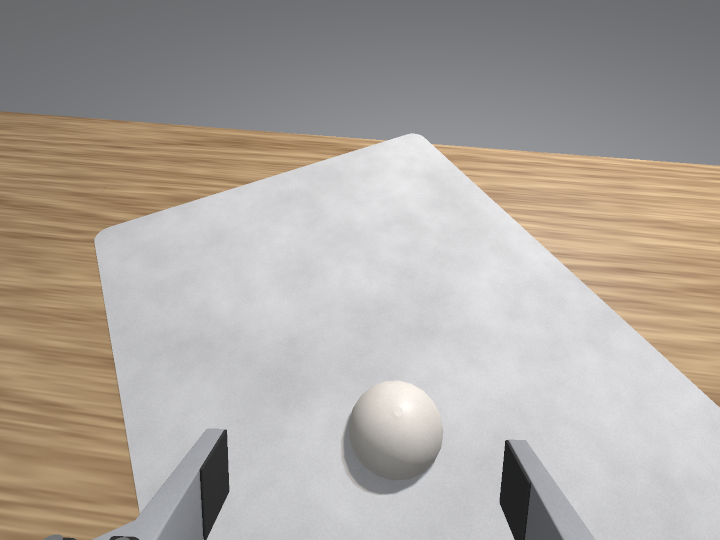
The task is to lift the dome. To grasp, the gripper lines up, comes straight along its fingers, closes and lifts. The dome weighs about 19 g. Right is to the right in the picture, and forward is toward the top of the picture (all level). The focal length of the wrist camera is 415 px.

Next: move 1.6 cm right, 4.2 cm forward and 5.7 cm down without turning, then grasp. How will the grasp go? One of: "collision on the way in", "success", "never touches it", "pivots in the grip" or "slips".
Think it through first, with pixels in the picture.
Open fingertips: [302, 404] and [485, 411]
Their height above the table: 1.5 cm
Way in: clear.
The fingers overlap it by 1.9 cm from their tips.
Width at the pads: 4.7 cm
Once gripped, the pads press on it about 15° from head-on.
Weight: about 19 g
Center of mass: [396, 422]
The pads can hold that.
Answer: success
